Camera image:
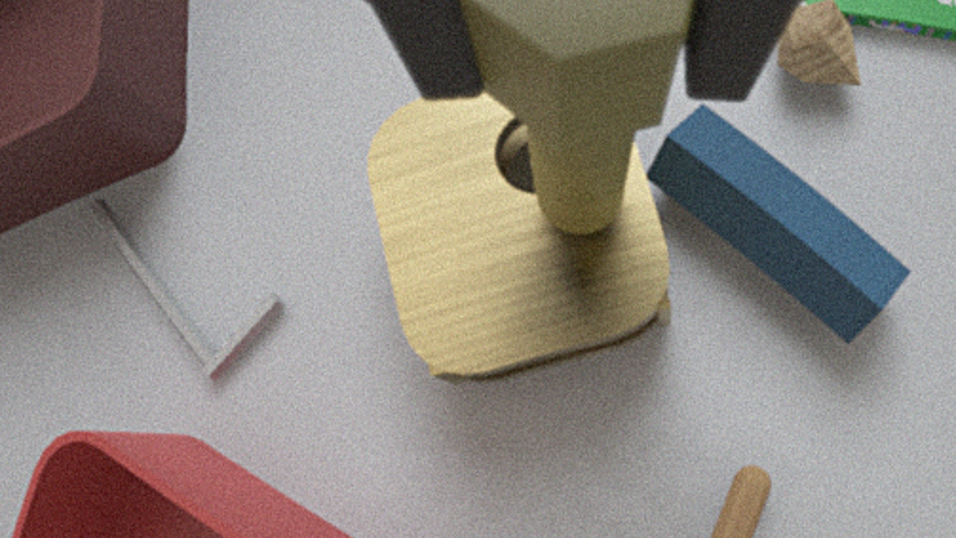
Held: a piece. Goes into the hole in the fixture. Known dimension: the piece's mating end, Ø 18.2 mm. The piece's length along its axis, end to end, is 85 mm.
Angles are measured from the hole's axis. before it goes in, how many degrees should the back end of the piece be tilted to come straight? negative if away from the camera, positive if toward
-2°
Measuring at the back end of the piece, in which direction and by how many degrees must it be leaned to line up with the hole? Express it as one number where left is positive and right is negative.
+6°
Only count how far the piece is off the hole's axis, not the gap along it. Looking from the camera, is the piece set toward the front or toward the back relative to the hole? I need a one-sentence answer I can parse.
It is set toward the front.
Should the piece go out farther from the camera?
Yes
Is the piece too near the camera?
Yes
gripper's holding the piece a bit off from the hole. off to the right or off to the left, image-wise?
to the right
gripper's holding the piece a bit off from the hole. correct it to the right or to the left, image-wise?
to the left
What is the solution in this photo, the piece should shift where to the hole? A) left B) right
A
